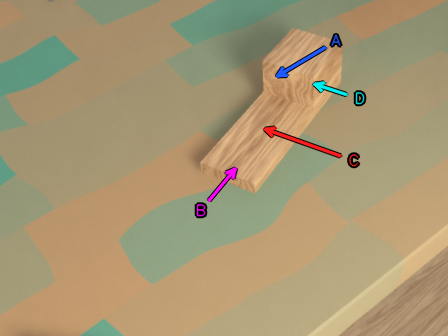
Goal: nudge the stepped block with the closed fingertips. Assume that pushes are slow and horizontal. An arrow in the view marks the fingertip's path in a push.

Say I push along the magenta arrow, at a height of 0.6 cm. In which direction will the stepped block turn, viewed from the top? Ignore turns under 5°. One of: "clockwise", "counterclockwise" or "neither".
neither
